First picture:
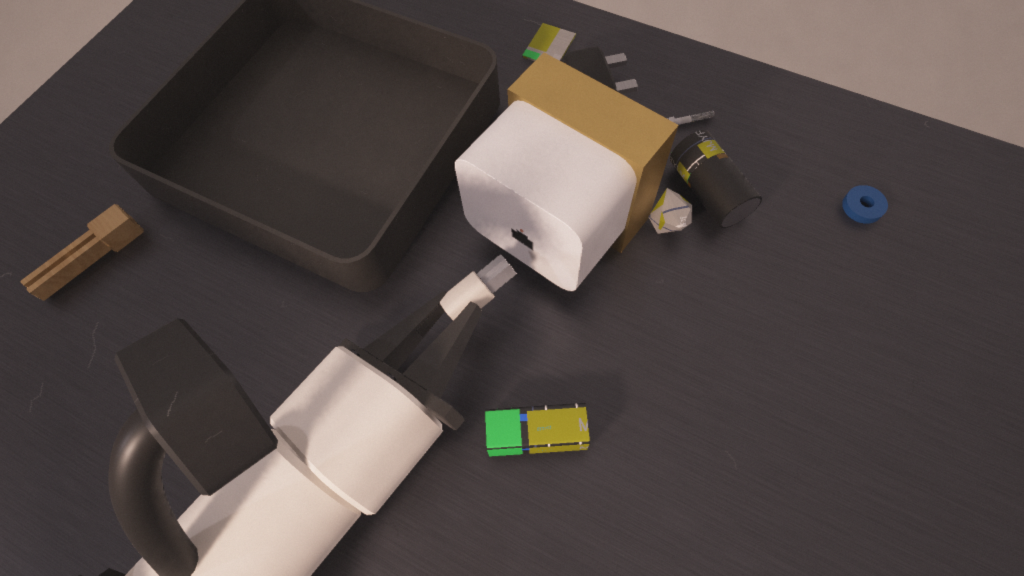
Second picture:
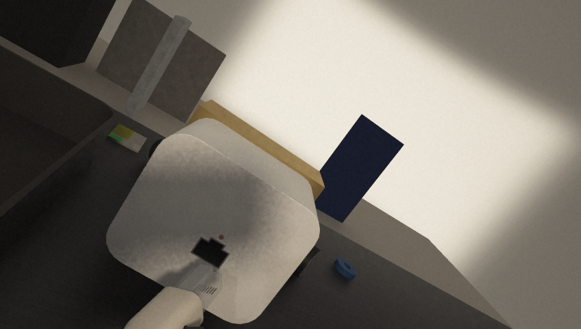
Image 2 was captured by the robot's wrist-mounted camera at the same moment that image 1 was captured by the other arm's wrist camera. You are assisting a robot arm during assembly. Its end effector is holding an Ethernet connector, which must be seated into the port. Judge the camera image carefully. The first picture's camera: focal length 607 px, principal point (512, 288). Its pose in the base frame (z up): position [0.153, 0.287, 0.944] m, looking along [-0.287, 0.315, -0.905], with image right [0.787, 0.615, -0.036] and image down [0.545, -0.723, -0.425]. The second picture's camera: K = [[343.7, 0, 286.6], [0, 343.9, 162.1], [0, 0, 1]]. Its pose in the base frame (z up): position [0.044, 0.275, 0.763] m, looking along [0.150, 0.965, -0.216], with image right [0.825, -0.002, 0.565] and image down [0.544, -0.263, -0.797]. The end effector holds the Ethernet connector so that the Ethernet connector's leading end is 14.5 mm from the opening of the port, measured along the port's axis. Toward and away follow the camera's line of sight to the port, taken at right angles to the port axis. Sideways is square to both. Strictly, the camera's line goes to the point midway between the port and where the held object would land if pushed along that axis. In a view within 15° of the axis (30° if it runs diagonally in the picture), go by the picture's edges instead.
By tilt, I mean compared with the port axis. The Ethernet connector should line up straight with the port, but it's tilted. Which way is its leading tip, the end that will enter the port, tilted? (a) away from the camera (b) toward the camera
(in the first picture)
b

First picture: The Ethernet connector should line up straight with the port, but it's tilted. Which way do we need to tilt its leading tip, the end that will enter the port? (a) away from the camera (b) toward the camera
a

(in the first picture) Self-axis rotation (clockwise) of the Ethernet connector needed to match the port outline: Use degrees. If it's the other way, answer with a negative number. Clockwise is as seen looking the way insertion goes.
34

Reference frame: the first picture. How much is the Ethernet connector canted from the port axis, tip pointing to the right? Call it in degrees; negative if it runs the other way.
10

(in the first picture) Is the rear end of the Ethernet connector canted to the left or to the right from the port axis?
left
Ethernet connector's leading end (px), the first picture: (508, 263)
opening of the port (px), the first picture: (522, 239)
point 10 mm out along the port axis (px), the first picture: (509, 253)
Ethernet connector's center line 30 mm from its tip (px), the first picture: (459, 303)
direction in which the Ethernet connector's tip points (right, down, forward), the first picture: [0.77, -0.63, 0.03]
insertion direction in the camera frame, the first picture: [0.62, -0.72, 0.32]
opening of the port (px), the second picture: (210, 253)
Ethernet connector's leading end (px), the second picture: (208, 277)
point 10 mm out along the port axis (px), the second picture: (204, 266)
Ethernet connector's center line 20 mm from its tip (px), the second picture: (174, 315)
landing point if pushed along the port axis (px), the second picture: (216, 256)
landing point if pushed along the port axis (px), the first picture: (527, 242)

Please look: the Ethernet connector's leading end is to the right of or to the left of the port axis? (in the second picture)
right

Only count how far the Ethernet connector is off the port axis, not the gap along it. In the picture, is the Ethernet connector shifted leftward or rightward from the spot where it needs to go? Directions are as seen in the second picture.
It's shifted rightward.
